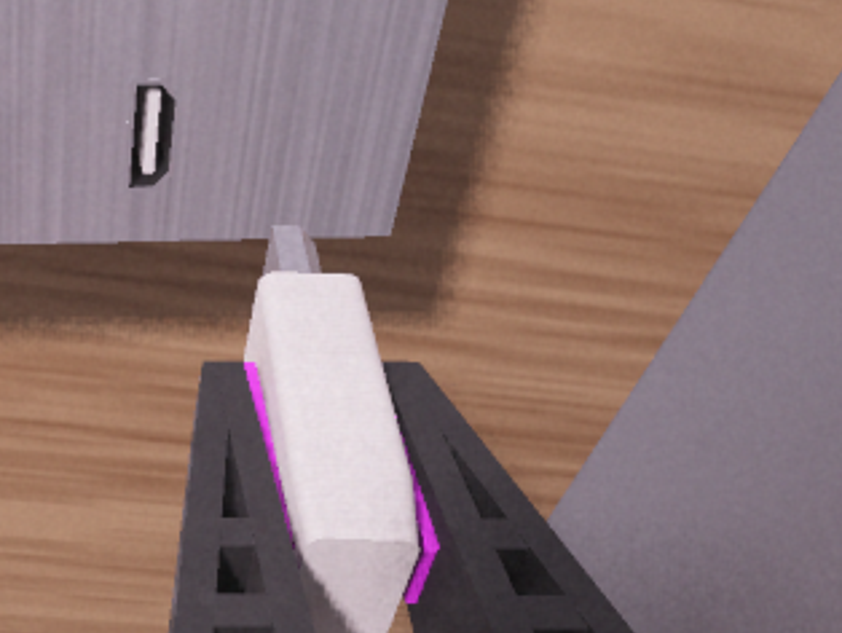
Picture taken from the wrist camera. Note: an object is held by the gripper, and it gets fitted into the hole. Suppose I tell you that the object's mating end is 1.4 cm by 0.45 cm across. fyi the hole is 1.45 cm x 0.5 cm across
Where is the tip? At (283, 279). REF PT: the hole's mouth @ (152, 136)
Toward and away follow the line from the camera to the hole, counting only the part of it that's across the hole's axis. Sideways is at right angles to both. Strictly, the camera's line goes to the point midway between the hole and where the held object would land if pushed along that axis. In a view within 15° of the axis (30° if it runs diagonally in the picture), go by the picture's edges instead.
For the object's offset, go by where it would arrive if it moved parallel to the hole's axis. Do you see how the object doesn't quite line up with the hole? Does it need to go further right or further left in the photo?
It needs to go further left.

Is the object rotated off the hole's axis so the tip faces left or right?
right

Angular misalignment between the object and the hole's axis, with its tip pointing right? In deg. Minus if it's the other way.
6.2

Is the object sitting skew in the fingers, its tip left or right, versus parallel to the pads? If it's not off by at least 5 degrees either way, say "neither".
neither

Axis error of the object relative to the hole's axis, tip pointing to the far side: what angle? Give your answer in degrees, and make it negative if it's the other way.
-2.5

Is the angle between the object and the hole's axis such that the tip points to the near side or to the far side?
near side

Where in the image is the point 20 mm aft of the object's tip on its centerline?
(311, 421)

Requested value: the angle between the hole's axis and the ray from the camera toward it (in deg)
29.9

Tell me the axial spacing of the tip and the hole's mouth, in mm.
34

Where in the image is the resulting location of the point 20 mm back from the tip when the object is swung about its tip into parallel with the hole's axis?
(333, 409)

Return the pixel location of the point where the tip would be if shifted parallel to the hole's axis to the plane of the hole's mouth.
(223, 120)
